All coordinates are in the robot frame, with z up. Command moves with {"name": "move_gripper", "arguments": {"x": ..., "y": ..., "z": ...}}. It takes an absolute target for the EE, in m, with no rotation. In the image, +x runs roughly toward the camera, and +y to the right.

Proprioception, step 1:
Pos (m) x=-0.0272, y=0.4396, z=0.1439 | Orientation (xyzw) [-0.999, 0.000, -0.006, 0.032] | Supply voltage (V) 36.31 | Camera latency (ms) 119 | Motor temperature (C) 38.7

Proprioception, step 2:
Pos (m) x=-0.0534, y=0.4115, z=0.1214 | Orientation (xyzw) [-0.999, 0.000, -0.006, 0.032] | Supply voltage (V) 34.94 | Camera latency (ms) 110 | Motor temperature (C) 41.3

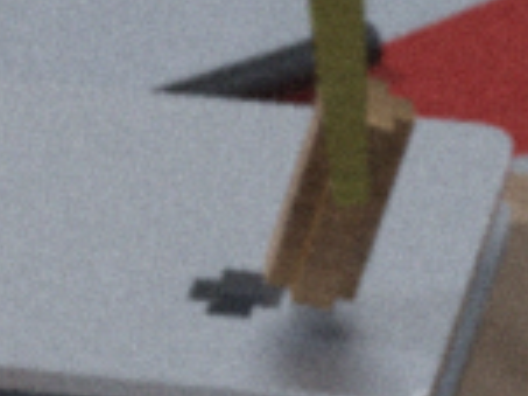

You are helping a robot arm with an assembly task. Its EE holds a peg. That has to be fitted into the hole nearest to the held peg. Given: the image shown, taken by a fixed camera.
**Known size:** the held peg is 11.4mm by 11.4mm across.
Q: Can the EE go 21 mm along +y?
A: {"name": "move_gripper", "arguments": {"x": -0.0534, "y": 0.4325, "z": 0.1214}}

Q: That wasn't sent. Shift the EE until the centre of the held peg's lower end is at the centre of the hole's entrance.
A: {"name": "move_gripper", "arguments": {"x": -0.0576, "y": 0.4027, "z": 0.1177}}

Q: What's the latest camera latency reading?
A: 110 ms
